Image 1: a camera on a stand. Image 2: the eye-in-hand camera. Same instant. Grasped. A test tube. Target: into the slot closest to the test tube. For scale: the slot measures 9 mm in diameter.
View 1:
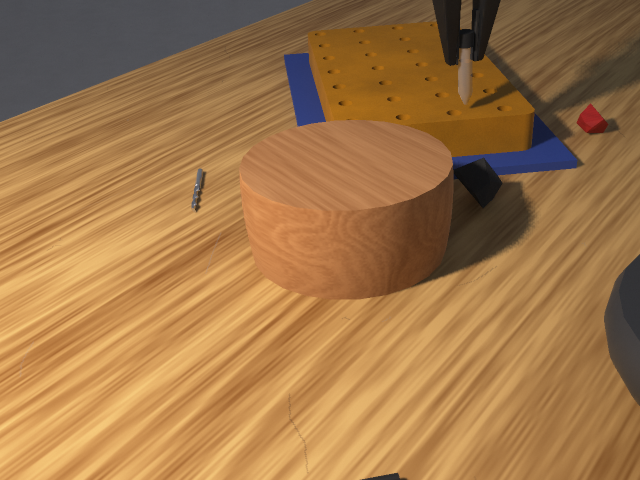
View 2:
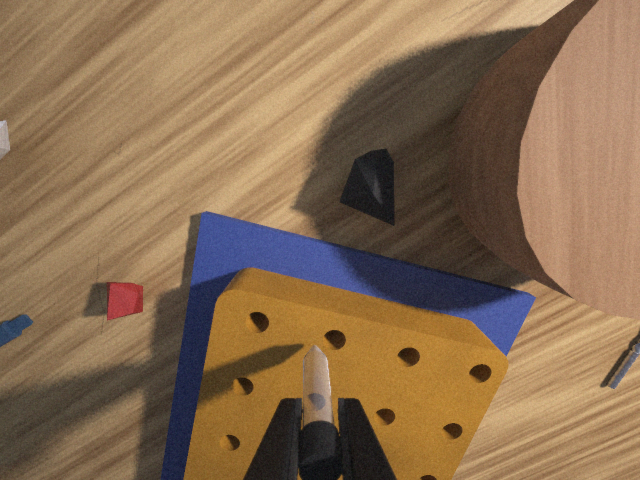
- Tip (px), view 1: (465, 104)
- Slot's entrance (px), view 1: (454, 112)
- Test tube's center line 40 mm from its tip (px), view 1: (464, 37)
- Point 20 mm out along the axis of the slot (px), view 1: (455, 80)
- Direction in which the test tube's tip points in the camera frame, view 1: [0.10, 0.85, 0.51]
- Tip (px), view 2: (314, 347)
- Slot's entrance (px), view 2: (334, 340)
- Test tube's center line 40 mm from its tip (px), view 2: (320, 455)
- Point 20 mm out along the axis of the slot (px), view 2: (337, 378)
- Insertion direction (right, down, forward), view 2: [0.00, -0.26, 0.97]
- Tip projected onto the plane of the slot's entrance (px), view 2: (314, 341)
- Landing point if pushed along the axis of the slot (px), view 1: (465, 110)

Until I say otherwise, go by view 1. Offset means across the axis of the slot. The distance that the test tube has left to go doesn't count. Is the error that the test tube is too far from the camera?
Yes

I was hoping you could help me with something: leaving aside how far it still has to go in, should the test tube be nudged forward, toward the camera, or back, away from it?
forward

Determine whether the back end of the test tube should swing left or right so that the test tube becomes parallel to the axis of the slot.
Right

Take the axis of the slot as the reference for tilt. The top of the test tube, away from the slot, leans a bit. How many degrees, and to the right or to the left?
3° to the left

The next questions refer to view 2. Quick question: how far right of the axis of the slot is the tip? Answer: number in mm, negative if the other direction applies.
-7.6

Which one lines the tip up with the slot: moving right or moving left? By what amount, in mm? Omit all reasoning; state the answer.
Right, 7.6 mm
